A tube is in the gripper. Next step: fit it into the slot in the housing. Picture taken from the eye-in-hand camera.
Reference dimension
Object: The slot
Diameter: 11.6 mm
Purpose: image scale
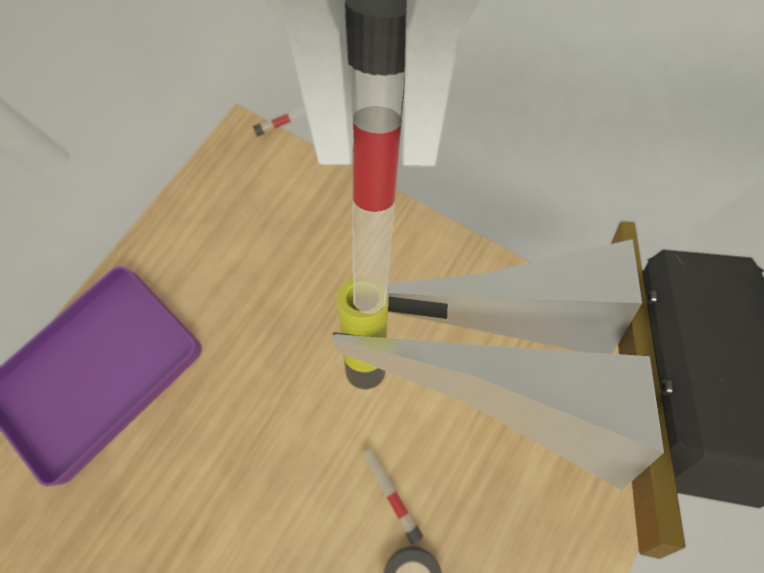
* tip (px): (369, 301)
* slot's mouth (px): (362, 296)
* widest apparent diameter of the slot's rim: 33 px
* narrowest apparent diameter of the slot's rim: 26 px
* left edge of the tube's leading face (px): (354, 301)
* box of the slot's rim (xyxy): [346, 283, 378, 309]
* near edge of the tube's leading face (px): (369, 313)
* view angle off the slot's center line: 36.4°
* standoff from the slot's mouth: 8.9 mm
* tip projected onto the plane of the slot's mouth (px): (369, 316)
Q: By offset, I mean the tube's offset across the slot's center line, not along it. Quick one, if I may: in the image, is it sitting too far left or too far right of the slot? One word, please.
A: right
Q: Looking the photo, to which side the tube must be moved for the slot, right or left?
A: Left
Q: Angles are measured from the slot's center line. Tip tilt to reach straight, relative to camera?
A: 1.5° away from the camera.
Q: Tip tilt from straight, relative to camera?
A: 1.5° toward the camera.
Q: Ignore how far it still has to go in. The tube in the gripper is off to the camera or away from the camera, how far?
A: To the camera, 8.9 mm.
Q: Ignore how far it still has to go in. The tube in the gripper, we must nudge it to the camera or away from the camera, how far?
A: Away from the camera, 8.9 mm.
